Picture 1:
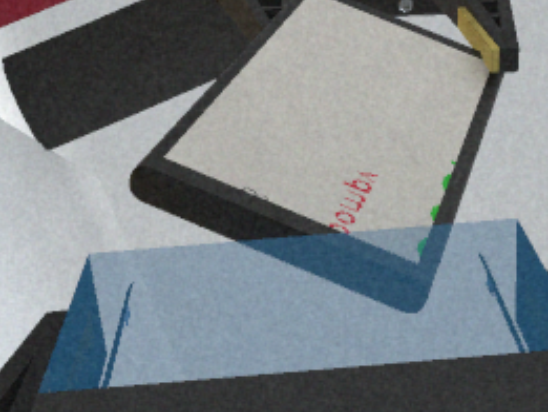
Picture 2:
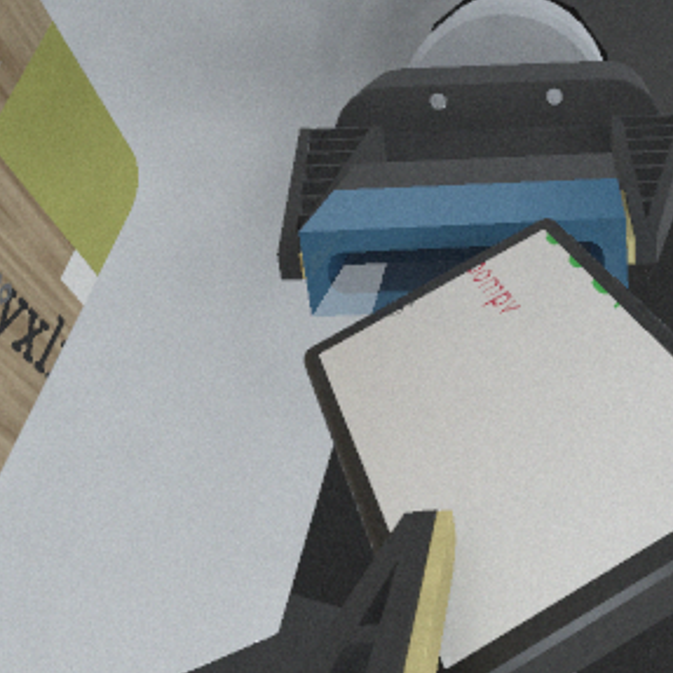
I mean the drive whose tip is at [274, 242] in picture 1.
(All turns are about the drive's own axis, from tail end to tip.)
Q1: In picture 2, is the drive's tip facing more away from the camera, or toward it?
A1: Away
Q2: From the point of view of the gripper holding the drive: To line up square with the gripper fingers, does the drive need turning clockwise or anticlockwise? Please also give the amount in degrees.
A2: Clockwise, 18 degrees
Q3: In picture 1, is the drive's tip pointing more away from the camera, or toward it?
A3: Toward
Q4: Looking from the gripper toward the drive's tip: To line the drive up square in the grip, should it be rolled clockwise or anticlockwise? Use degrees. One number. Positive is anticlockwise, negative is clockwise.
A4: -18
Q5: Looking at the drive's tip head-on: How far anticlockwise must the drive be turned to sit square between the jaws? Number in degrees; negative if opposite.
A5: 18
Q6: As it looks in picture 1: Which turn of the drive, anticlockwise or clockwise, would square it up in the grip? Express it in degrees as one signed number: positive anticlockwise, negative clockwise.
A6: 18
